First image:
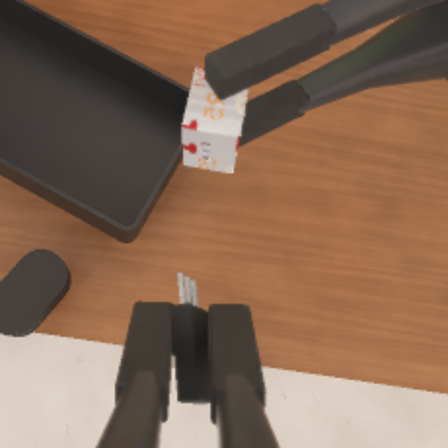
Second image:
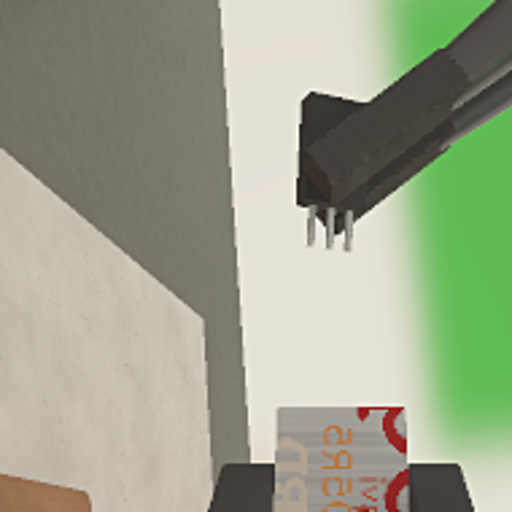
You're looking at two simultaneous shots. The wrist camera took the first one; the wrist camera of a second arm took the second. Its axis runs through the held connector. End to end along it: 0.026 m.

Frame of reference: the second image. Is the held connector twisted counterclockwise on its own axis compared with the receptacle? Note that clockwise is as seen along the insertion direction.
yes
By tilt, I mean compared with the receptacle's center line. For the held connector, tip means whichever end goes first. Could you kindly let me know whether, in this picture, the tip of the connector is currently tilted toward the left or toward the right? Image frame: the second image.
The tip is tilted toward the left.
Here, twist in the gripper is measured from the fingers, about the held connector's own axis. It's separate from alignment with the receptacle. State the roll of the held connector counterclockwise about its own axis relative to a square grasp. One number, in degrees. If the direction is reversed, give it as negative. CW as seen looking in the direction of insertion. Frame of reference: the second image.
+23
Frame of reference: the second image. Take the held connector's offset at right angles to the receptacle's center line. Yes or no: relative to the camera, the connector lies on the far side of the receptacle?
No
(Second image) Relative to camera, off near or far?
Near
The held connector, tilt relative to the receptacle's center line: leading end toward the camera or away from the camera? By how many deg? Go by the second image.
17 degrees away
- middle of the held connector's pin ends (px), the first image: (187, 277)
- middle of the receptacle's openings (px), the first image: (205, 151)
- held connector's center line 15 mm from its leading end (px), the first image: (194, 346)
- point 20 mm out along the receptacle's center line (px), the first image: (189, 230)
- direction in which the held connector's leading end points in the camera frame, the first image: [-0.08, -0.91, 0.41]
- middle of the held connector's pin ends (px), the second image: (329, 248)
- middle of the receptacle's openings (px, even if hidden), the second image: (341, 418)
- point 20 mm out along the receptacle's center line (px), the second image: (341, 305)
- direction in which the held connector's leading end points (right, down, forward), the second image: [-0.05, 1.00, -0.05]
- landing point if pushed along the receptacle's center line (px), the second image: (328, 415)
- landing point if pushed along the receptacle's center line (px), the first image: (211, 156)
